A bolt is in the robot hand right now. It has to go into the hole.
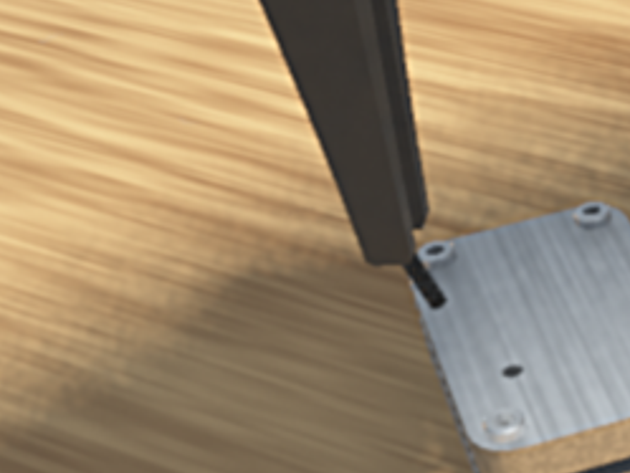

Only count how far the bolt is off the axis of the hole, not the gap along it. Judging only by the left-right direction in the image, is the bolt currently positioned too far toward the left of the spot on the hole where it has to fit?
Yes
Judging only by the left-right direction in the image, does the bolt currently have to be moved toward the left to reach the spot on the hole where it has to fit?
No
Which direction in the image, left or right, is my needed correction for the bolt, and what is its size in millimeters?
Right, 8.3 mm
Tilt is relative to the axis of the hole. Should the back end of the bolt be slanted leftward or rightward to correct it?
It should be slanted rightward.
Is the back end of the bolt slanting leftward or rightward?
It slants leftward.
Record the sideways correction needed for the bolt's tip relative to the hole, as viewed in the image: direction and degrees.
Left, 17°
